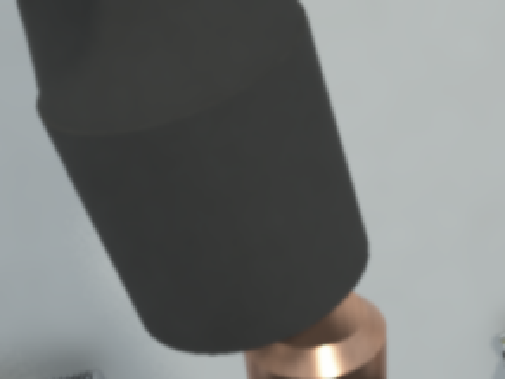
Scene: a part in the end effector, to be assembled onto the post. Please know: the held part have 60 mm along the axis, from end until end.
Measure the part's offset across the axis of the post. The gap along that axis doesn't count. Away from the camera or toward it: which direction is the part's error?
Away from the camera.
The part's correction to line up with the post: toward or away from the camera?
Toward
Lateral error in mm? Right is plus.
-5.2 mm
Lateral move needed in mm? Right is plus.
5.2 mm
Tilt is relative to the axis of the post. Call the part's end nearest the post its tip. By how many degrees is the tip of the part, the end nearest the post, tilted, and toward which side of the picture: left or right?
12° to the right
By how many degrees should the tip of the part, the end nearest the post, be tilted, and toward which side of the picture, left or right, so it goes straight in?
12° to the left
